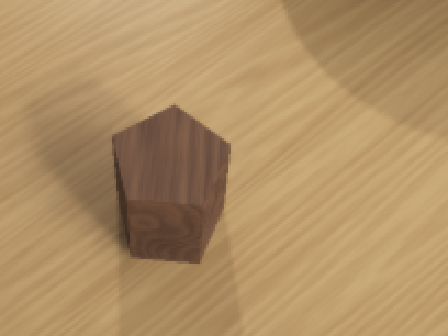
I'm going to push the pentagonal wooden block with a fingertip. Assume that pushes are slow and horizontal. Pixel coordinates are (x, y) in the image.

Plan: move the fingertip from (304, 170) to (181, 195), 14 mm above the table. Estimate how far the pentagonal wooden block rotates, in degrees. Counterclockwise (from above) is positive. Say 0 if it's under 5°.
0
